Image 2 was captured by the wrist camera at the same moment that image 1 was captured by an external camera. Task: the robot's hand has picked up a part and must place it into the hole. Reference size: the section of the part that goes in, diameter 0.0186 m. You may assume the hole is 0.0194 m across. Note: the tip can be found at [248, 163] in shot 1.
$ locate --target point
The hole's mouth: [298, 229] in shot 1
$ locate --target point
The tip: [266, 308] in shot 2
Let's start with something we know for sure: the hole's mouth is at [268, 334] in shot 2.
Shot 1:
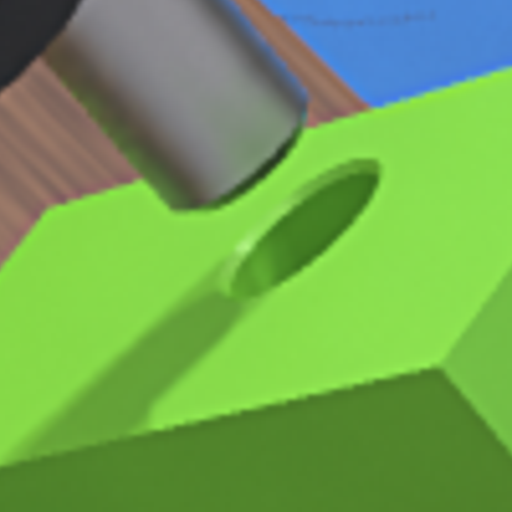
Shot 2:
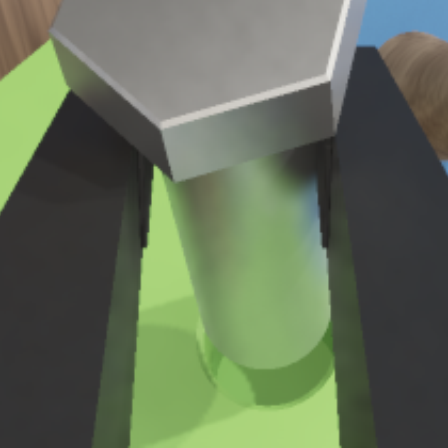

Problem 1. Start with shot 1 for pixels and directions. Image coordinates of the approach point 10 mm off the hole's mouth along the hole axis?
[239, 159]
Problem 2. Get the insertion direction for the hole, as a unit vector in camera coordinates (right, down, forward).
[0.64, 0.68, 0.36]
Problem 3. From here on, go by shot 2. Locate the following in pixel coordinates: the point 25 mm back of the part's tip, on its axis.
[251, 226]
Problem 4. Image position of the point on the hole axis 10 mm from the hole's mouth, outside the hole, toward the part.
[263, 306]
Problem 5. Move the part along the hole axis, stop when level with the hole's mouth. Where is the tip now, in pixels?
[271, 333]
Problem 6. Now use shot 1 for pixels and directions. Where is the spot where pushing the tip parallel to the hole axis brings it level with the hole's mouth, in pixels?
[301, 226]
